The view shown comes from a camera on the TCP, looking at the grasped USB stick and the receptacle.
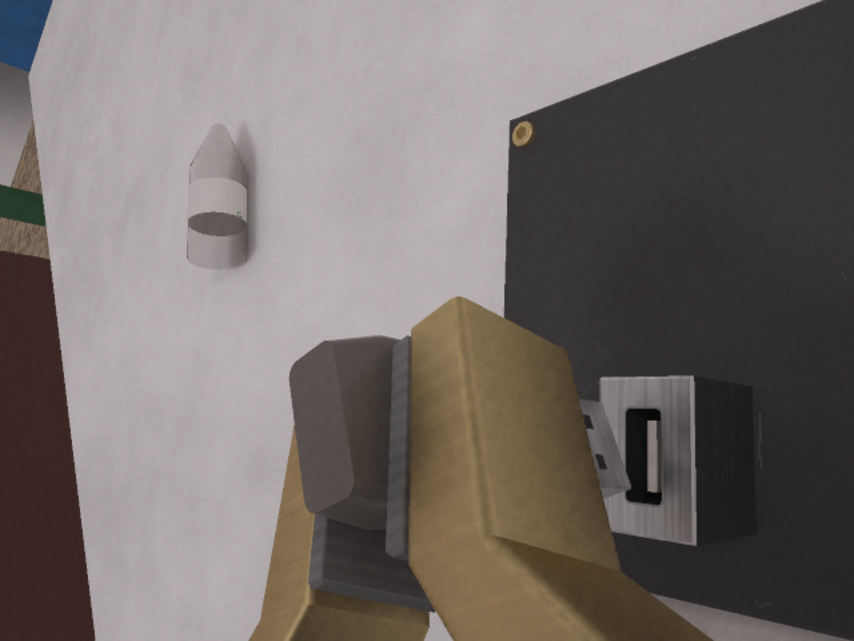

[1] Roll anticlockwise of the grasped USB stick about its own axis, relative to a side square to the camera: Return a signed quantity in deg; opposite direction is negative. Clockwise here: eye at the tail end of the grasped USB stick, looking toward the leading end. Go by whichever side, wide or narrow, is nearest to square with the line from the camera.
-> 24

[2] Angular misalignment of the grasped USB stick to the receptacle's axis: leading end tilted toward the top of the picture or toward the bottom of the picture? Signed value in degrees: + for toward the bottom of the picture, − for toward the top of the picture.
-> 2

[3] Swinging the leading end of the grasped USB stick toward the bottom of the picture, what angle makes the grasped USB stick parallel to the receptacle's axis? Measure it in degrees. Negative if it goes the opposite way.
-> -2

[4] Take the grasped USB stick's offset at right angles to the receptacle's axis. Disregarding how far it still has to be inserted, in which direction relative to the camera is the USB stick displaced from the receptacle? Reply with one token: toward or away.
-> away

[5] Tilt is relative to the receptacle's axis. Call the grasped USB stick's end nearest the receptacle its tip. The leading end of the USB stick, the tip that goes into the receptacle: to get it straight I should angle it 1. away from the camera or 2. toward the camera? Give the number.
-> 2

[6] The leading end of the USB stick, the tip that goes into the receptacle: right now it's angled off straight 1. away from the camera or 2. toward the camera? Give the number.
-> 1

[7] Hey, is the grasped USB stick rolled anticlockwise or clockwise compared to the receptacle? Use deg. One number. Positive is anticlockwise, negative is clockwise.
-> 23
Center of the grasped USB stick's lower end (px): (603, 449)
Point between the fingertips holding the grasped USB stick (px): (421, 387)
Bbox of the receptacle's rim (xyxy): [625, 408, 661, 505]
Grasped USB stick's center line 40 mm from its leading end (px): (377, 429)
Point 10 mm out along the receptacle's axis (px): (603, 455)
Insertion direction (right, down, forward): [0.73, 0.14, 0.67]
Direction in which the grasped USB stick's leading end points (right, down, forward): [0.71, 0.18, 0.69]
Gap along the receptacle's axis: 6.3 mm
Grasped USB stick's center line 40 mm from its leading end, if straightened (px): (368, 446)
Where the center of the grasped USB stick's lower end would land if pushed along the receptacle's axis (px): (627, 450)
